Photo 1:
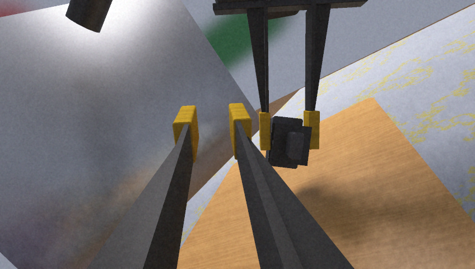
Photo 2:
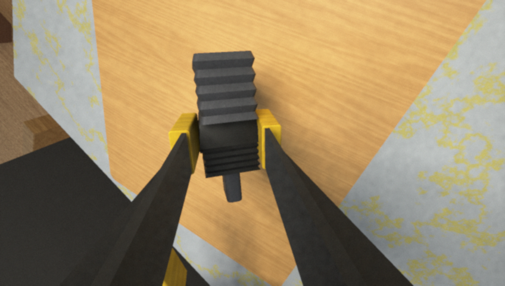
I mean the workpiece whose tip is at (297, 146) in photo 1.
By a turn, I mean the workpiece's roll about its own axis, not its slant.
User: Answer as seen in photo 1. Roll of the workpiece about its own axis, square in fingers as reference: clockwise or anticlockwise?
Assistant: clockwise
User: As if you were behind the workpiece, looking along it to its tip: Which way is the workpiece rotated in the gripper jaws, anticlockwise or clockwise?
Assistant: anticlockwise
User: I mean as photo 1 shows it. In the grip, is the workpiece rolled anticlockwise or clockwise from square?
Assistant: clockwise
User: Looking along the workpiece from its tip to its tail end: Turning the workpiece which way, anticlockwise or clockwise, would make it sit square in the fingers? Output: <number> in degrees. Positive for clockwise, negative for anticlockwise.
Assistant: -8.0
